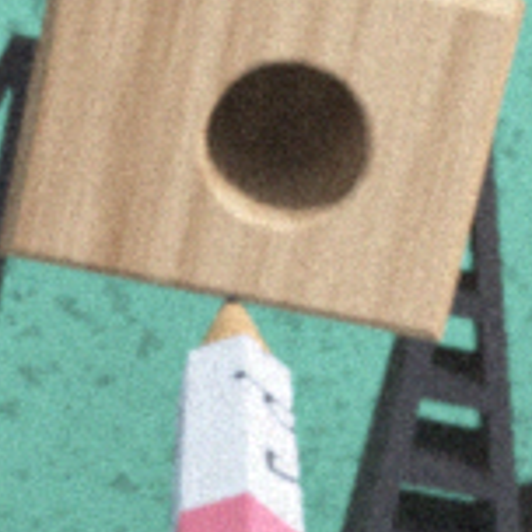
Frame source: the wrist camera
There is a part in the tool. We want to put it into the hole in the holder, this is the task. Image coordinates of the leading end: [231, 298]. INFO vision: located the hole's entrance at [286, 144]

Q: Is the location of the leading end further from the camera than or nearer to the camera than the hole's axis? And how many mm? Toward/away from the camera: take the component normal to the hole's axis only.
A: further, 13 mm

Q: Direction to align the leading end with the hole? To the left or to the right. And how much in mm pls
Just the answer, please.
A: right, 7 mm

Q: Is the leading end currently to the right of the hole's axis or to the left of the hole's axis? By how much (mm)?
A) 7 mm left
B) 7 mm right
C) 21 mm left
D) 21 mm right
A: A

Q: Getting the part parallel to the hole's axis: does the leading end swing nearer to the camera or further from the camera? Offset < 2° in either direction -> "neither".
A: neither

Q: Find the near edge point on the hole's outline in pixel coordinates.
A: [278, 63]

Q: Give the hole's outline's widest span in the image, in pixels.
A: 166 px

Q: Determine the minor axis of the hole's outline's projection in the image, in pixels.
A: 160 px

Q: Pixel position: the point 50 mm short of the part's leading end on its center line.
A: [233, 504]

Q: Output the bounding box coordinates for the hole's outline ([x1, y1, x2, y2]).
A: [204, 63, 368, 224]

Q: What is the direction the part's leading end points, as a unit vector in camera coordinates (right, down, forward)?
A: [-0.03, -0.25, 0.97]

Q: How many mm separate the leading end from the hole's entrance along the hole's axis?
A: Unclear from nearly end-on: probably 5 to 27 mm. A look from the side would settle it.

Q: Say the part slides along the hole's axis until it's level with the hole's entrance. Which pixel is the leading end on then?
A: [229, 265]

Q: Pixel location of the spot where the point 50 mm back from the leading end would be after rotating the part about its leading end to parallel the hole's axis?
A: [240, 497]
